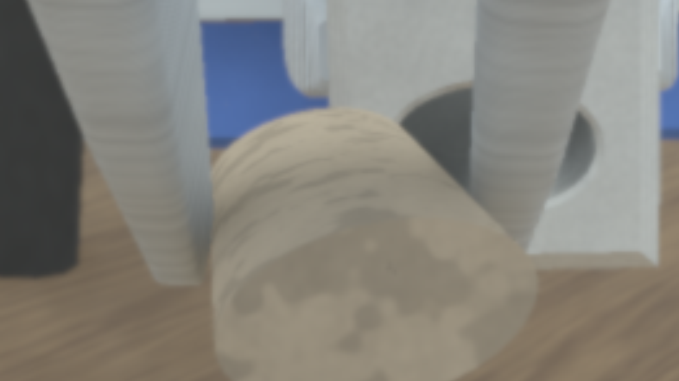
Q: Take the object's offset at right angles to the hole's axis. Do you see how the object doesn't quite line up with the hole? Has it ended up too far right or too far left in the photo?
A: It's ended up too far left.

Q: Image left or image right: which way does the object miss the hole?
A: Image left

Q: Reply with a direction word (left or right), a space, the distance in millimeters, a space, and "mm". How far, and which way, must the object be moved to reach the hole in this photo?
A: right 14.7 mm

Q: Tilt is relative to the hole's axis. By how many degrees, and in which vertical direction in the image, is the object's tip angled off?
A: 2.4° down

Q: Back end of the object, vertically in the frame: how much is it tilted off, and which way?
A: 2.4°, up

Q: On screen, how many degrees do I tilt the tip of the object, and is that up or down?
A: 2.4°, up

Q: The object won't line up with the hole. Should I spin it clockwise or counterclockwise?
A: Spin it 11.8° clockwise.

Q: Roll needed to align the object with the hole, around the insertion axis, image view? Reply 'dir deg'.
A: cw 11.8

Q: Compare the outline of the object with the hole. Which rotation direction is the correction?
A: Clockwise

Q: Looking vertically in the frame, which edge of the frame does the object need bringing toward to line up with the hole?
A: The bottom edge

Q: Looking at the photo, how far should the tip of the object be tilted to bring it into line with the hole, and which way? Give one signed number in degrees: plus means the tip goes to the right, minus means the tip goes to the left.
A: 7.5°

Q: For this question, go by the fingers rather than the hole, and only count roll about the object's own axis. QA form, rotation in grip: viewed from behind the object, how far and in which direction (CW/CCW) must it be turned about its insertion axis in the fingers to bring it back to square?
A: 15.2° CW

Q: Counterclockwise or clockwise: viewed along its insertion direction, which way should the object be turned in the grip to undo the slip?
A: It should be turned clockwise in the grip.

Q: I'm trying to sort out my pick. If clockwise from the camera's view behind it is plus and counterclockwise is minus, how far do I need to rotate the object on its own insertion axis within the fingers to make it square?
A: 15.2°
